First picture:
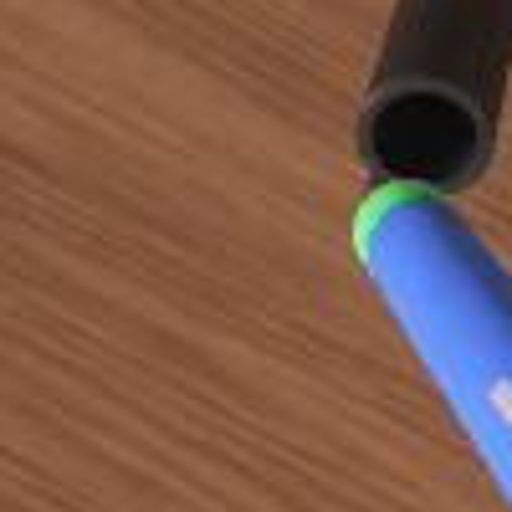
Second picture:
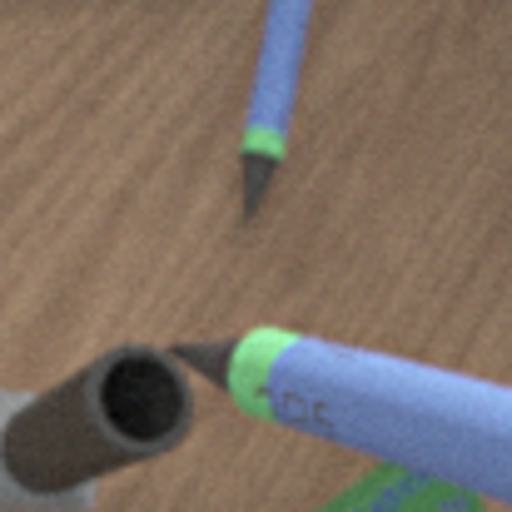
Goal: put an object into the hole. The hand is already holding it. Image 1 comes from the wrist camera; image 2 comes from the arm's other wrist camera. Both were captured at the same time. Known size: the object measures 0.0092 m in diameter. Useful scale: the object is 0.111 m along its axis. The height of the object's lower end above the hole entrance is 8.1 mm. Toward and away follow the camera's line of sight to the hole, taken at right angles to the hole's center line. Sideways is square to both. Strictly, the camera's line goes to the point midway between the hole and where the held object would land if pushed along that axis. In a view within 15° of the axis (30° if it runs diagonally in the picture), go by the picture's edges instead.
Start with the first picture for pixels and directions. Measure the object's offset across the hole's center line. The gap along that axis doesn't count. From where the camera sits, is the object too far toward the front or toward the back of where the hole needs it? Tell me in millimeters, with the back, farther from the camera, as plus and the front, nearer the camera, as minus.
+1.3 mm

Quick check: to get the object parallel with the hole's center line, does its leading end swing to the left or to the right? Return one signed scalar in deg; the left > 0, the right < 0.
-14.9

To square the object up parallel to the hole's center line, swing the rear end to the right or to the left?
Left

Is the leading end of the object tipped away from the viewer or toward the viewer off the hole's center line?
Away

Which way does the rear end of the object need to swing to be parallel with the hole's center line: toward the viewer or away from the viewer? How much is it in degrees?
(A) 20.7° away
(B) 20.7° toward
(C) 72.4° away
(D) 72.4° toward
A
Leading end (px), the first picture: (370,181)
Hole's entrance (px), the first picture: (424,138)
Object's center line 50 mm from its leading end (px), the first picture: (493,353)
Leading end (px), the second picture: (168,348)
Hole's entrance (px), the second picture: (142,398)
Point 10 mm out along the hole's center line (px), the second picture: (176,381)
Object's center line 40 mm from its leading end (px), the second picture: (432,422)
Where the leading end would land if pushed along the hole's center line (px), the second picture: (141,364)
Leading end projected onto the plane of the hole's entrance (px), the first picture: (383,139)

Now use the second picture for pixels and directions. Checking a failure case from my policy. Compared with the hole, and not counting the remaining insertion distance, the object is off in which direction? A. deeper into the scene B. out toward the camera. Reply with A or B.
A

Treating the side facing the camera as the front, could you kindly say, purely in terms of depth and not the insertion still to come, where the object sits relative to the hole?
Behind it
